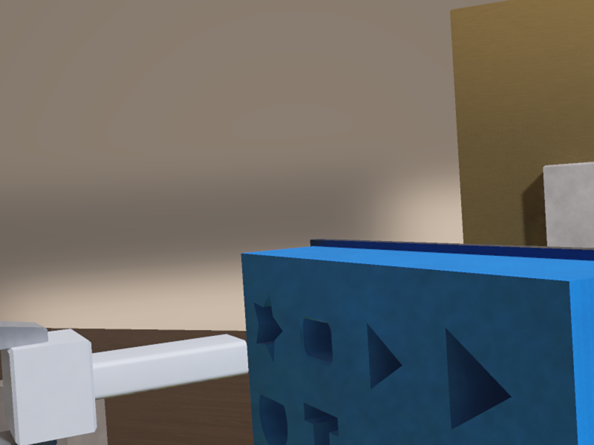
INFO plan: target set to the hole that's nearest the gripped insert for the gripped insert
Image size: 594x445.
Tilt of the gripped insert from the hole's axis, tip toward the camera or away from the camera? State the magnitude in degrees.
away, 0.2°

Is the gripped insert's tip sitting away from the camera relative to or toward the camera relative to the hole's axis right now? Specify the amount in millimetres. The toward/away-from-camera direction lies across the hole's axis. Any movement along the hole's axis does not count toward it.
away, 1 mm

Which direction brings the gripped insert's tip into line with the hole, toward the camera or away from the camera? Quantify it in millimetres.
toward, 1 mm

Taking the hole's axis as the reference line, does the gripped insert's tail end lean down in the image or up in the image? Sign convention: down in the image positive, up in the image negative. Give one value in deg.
-0.1

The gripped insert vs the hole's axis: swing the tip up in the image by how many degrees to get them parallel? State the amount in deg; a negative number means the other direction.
+0.1

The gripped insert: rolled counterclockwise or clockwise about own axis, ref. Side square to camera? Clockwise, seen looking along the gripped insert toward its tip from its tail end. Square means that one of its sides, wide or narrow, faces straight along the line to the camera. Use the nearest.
clockwise
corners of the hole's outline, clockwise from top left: [300, 317], [329, 324], [331, 364], [302, 355]
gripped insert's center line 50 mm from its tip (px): [88, 376]
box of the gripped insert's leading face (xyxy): [224, 333, 248, 374]
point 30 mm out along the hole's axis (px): [238, 352]
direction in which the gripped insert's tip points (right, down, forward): [0.89, -0.07, 0.45]
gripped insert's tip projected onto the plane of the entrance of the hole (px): [314, 340]
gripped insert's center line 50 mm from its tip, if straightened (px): [88, 377]
